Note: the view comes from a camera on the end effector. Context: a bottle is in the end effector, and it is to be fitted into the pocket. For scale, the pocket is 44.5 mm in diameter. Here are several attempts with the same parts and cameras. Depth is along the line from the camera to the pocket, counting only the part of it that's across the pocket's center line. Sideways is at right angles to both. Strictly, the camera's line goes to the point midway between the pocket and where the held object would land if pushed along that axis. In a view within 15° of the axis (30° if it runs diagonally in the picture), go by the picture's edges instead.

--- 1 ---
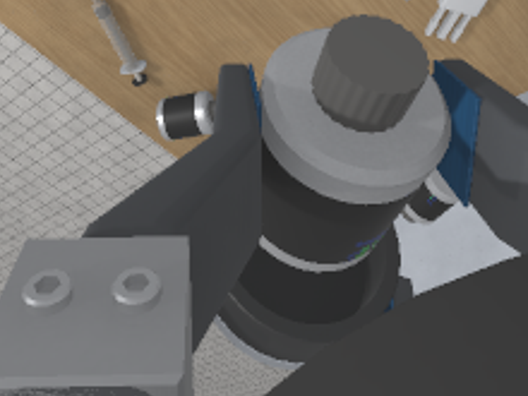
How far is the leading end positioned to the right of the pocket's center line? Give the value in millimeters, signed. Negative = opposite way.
-3

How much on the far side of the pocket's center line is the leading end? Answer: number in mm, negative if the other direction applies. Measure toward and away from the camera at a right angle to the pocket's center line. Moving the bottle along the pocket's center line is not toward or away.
0
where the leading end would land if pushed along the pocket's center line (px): (294, 224)

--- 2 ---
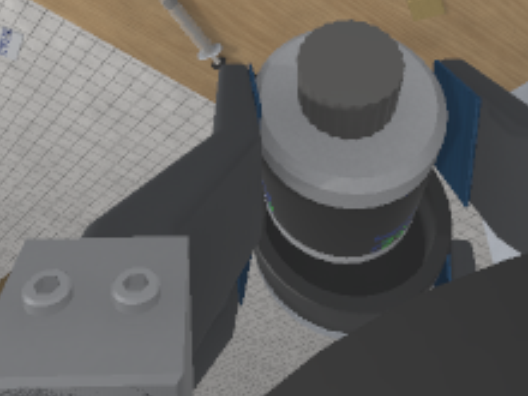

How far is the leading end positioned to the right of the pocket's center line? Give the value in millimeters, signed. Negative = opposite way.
-3

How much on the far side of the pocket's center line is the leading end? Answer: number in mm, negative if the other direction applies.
0
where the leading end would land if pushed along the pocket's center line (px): (336, 201)

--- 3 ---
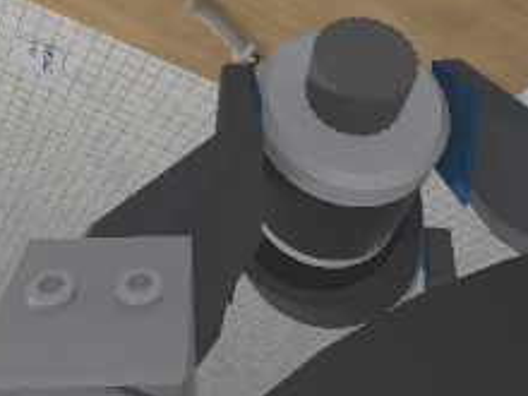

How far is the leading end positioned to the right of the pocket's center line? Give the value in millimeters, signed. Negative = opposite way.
2

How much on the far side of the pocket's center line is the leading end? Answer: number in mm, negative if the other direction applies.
-1
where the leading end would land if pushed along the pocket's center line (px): (323, 201)

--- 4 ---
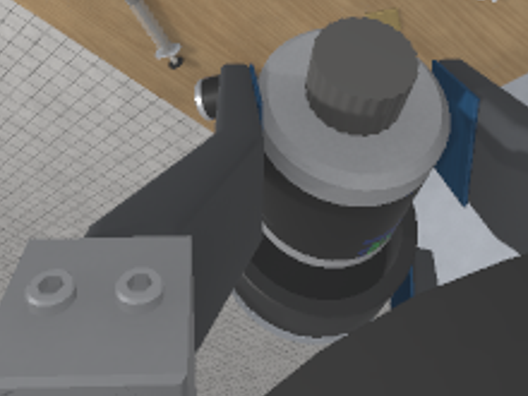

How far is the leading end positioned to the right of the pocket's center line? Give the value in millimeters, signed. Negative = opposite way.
0

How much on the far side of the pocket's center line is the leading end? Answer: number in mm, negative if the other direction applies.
0
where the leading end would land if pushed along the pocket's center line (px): (316, 208)

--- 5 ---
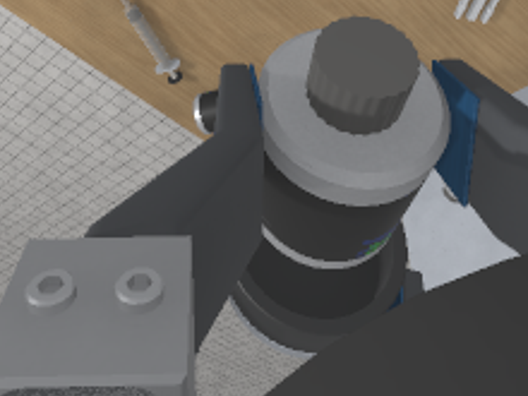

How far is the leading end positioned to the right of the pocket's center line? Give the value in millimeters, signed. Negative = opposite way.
-2

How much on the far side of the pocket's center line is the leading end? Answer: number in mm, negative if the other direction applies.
-1
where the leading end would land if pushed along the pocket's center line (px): (306, 234)

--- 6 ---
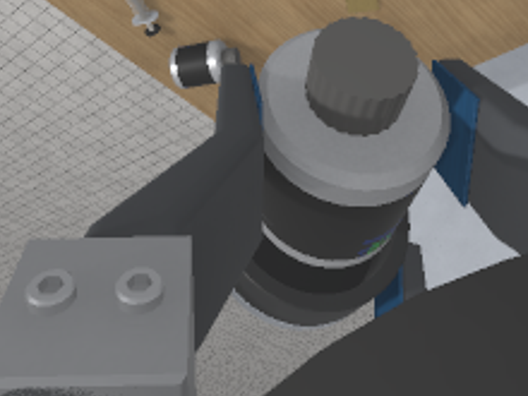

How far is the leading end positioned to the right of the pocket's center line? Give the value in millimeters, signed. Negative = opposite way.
0

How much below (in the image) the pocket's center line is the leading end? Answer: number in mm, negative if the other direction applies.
1
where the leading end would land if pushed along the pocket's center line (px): (312, 205)

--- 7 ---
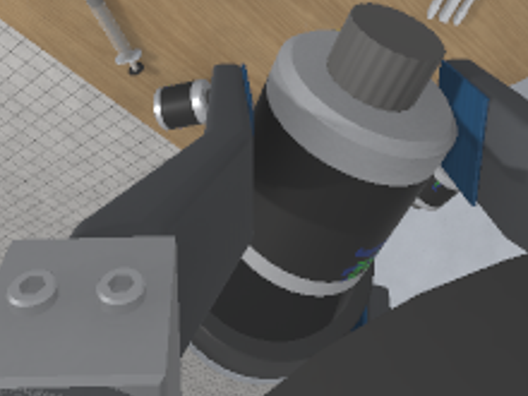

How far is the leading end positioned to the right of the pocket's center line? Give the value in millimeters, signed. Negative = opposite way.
3
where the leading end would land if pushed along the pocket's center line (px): (282, 241)

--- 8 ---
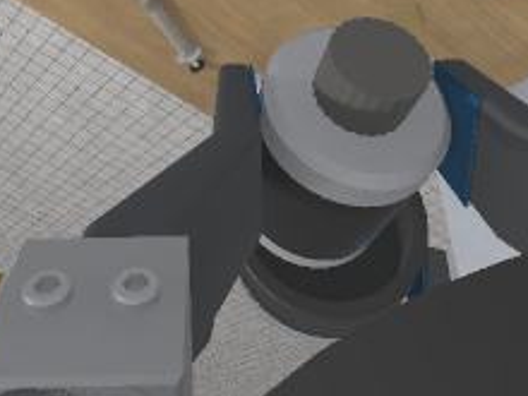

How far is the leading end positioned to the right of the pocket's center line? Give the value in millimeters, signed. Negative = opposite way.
-6

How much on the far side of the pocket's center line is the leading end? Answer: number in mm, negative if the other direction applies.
-2
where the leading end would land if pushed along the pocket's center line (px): (302, 212)
